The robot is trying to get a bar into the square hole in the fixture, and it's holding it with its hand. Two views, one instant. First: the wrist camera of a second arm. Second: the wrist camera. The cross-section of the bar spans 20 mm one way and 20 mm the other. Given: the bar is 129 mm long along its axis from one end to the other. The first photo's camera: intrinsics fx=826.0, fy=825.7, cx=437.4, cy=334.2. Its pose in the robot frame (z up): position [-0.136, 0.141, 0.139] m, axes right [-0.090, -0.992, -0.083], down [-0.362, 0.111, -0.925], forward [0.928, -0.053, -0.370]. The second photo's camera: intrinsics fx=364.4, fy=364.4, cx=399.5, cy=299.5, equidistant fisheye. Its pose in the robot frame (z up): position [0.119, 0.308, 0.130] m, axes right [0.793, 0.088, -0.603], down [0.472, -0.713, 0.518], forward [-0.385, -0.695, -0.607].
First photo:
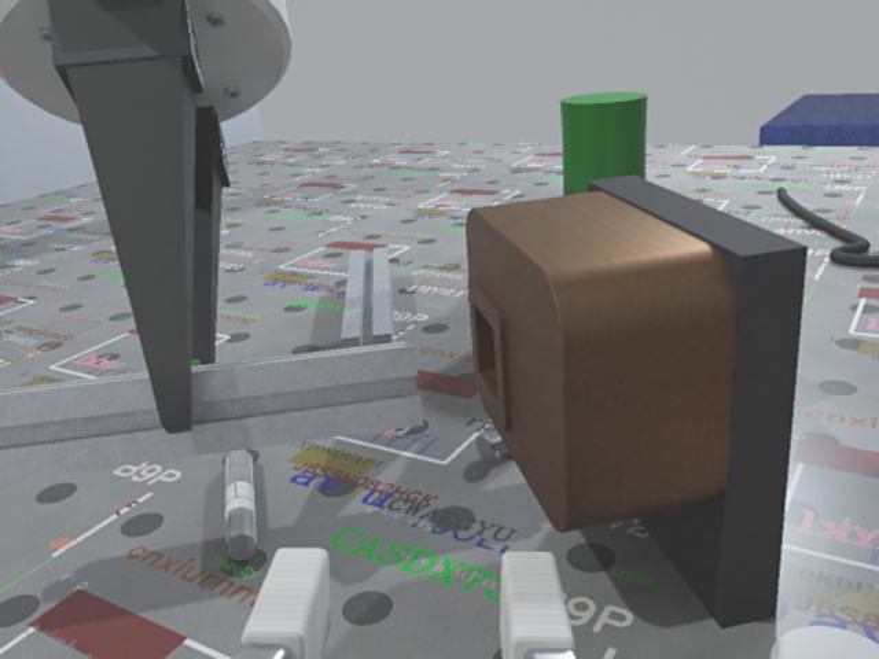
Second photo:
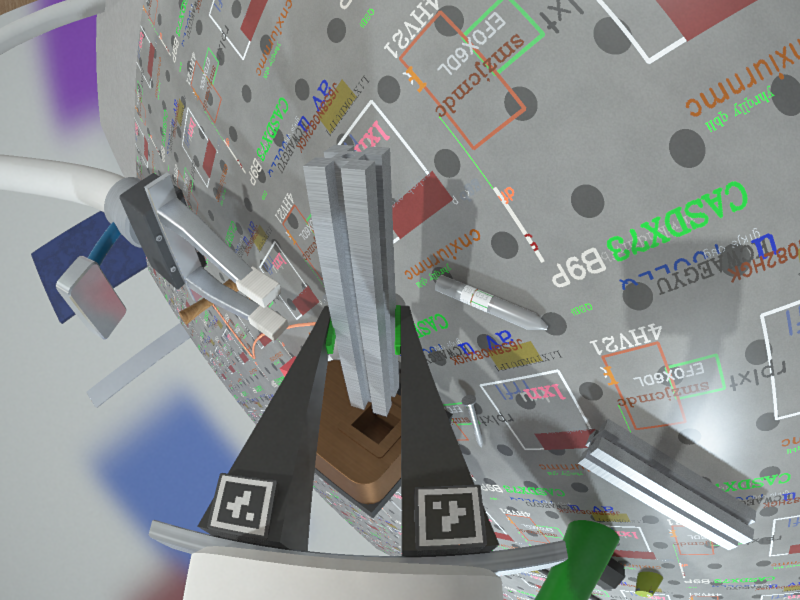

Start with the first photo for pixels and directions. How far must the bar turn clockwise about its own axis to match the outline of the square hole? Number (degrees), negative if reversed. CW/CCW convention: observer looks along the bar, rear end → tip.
18.3
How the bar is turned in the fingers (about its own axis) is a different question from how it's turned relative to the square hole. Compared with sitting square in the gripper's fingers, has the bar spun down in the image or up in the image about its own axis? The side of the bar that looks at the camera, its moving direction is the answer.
Down
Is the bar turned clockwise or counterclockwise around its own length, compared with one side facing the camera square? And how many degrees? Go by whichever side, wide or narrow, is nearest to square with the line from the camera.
6.4° clockwise
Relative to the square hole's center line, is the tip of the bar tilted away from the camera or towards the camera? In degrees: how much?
0.8° away
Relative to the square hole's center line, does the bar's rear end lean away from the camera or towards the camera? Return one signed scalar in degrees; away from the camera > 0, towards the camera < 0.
-0.8
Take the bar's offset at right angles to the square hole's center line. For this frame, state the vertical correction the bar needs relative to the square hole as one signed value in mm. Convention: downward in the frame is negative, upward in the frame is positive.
+5 mm
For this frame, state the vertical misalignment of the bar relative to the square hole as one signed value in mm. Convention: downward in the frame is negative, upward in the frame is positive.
-5 mm
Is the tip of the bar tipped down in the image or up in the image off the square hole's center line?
Down
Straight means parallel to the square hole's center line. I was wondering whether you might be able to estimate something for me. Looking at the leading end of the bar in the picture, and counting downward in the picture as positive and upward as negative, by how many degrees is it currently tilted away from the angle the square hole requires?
+2.0°
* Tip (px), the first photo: (413, 381)
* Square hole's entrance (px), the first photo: (485, 351)
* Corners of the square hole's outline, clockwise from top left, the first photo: (473, 303), (493, 328), (498, 402), (478, 371)
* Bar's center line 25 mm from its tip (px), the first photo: (316, 393)
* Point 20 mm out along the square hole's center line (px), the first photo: (411, 363)
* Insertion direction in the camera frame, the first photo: [0.98, -0.15, 0.15]
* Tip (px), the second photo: (375, 396)
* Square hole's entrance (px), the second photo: (375, 422)
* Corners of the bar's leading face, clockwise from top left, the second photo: (365, 377), (399, 386), (386, 416), (351, 405)
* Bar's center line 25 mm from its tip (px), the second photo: (371, 368)
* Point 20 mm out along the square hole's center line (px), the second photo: (373, 403)
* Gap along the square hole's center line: 0.020 m
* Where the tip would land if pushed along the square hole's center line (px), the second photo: (377, 415)
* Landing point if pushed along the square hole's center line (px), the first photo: (488, 369)
